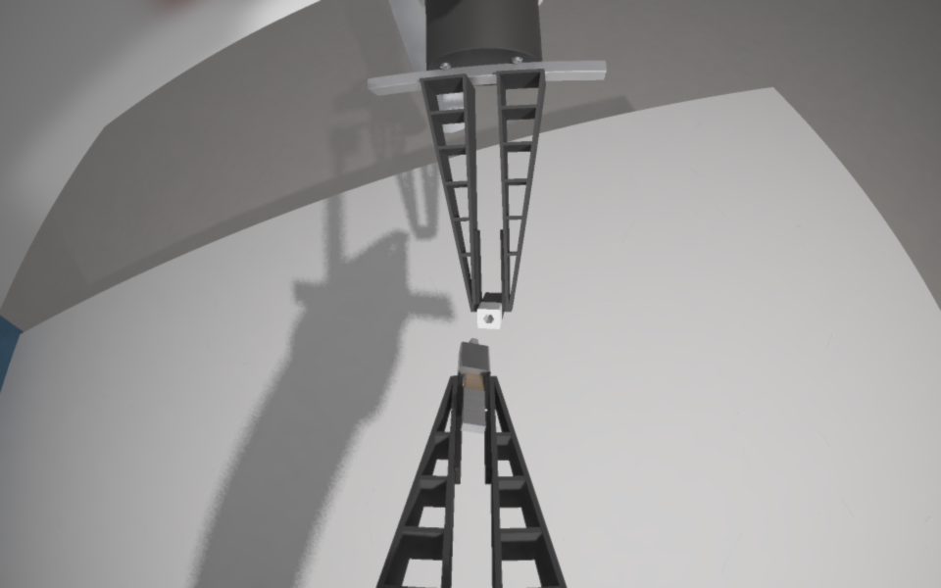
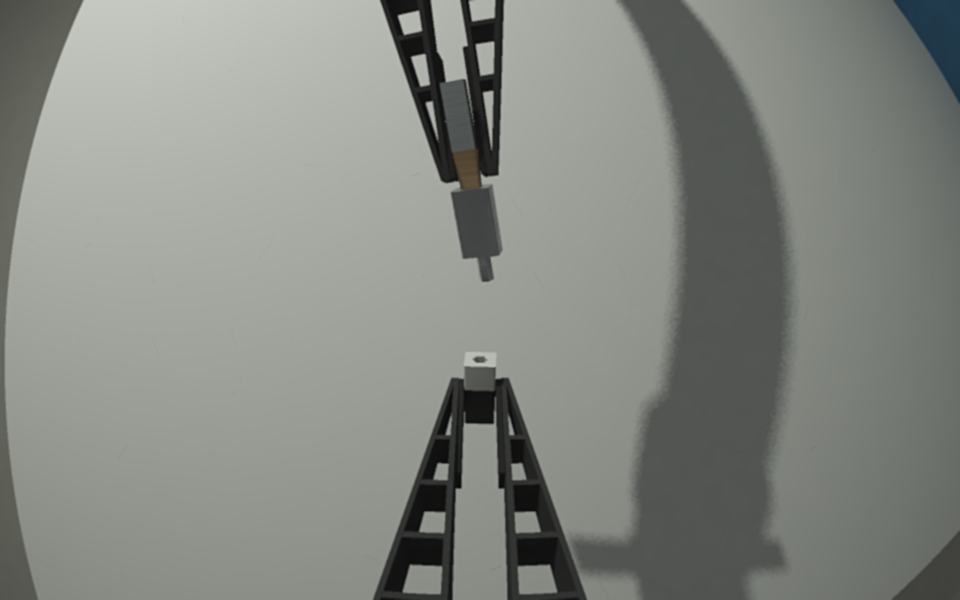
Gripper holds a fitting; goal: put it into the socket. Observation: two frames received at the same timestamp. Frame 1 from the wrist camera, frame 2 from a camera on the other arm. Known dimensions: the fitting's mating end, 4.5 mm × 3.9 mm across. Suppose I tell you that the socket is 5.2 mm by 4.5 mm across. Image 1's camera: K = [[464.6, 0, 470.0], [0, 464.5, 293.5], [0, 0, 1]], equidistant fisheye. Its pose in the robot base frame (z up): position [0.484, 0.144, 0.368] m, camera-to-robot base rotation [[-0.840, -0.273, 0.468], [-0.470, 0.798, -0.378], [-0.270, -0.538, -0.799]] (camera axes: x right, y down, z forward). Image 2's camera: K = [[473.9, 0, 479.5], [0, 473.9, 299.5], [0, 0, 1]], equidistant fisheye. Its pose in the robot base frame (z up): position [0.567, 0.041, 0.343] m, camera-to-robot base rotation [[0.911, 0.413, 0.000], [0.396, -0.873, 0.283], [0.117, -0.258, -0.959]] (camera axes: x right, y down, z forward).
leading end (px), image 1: [473, 342]
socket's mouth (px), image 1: [488, 319]
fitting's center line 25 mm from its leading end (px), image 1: [473, 371]
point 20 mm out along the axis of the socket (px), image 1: [481, 337]
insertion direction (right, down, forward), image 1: [0.18, -0.34, 0.92]
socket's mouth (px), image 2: [480, 359]
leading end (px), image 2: [487, 279]
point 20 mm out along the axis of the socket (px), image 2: [481, 303]
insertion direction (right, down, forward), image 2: [-0.01, 0.93, 0.38]
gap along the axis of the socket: 28.7 mm
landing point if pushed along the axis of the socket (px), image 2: [485, 361]
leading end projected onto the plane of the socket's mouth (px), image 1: [484, 315]
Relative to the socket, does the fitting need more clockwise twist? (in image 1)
No.
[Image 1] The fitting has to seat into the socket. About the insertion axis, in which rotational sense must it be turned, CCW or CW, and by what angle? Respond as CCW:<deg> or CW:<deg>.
CCW:12
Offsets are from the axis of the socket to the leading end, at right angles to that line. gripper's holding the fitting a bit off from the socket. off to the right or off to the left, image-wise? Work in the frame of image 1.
to the left
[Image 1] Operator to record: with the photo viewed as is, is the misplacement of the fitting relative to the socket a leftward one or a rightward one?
Leftward
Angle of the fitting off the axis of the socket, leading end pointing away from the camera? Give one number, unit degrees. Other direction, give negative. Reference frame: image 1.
4
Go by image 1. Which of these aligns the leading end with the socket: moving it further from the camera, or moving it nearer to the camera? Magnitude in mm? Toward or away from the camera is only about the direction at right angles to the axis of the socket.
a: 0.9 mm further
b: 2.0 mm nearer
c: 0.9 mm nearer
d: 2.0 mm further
a
